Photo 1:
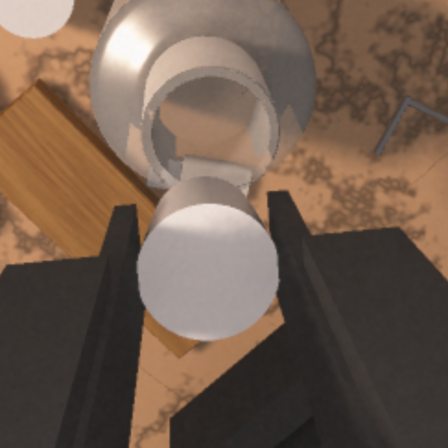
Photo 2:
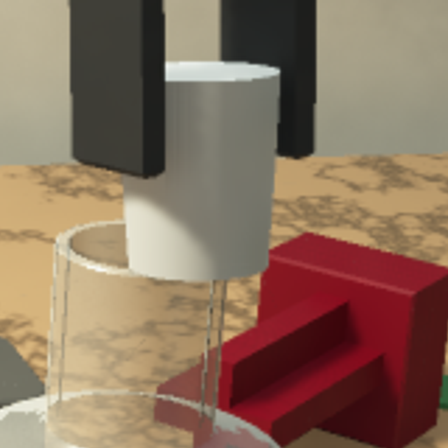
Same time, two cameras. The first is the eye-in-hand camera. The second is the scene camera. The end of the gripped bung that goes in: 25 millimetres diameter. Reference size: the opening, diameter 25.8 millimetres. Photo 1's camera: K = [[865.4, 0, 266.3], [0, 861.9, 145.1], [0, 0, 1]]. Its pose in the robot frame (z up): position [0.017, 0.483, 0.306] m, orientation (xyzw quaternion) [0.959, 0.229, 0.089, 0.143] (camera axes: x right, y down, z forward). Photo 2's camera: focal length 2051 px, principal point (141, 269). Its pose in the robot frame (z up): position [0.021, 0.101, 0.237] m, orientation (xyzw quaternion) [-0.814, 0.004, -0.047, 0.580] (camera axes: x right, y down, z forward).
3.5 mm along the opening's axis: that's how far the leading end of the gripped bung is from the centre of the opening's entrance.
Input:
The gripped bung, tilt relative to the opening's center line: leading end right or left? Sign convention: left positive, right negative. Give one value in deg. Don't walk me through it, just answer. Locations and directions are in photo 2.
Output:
-5
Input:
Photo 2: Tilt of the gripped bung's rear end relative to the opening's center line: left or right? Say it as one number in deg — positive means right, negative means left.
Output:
-5
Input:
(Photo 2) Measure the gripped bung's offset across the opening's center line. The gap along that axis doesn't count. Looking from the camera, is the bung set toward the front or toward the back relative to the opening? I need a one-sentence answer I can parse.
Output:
It is set toward the front.
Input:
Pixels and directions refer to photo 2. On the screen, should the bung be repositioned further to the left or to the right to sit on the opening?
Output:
It should be repositioned further to the left.
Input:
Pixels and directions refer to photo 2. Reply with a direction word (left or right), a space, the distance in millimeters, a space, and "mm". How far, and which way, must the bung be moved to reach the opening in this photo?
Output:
left 9.6 mm
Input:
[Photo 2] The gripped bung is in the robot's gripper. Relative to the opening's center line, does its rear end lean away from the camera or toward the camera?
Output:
Away
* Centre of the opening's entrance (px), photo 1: (211, 134)
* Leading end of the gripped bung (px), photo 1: (204, 226)
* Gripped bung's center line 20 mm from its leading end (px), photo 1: (206, 253)
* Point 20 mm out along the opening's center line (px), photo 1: (215, 164)
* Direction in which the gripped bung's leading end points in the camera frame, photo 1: [-0.09, -0.18, 0.98]
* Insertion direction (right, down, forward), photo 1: [-0.10, -0.31, 0.94]
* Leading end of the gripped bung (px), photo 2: (198, 265)
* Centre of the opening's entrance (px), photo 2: (142, 246)
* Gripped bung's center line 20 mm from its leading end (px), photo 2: (198, 144)
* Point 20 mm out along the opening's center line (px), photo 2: (151, 134)
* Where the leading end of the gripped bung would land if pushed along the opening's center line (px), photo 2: (196, 285)
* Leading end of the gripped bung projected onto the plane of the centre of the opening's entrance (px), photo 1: (203, 220)
